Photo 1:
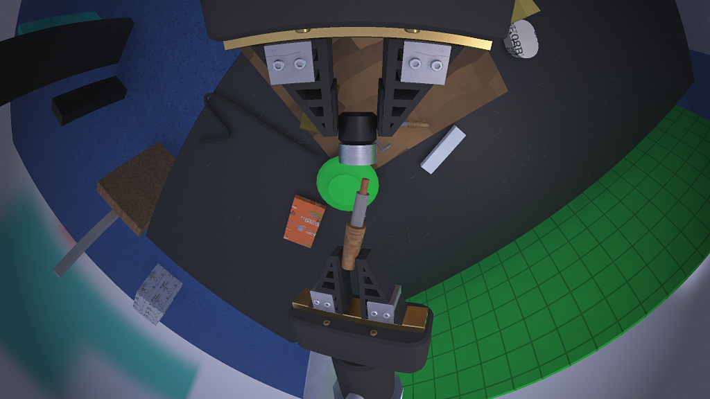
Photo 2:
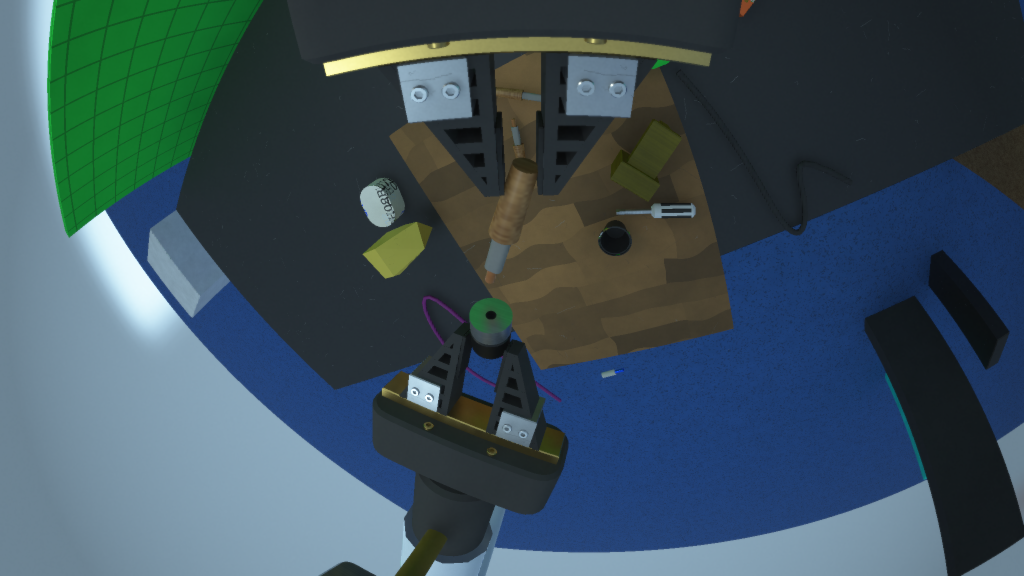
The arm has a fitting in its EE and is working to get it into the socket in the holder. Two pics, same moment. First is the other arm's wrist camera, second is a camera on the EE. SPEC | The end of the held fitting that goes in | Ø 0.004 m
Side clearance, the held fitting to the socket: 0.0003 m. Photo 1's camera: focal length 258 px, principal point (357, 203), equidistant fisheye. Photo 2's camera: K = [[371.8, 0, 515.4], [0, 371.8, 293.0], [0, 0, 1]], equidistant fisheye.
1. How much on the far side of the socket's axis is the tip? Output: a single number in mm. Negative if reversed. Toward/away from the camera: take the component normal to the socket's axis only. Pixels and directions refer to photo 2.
9.8

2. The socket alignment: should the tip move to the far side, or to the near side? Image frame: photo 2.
near side

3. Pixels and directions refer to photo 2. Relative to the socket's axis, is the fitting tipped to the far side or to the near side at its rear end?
near side

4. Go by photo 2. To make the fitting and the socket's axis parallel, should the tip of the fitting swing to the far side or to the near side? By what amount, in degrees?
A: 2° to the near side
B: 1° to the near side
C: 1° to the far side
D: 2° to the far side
A

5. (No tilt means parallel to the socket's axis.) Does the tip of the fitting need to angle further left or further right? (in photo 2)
Further right

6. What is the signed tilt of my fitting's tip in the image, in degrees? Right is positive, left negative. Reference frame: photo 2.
-10°
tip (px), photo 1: (365, 179)
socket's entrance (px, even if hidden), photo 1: (357, 161)
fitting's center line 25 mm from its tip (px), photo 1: (357, 220)
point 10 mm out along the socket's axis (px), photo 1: (357, 181)
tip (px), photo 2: (489, 280)
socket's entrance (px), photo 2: (491, 315)
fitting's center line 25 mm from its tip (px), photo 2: (502, 237)
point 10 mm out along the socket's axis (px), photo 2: (491, 300)
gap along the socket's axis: 11.1 mm
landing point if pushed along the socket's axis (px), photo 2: (489, 296)
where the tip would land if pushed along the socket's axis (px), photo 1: (366, 158)

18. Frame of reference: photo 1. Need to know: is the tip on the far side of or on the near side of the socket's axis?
far side

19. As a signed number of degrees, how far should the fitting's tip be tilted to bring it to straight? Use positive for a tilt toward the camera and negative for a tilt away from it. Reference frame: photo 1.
-2°

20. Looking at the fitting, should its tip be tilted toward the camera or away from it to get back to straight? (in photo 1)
away
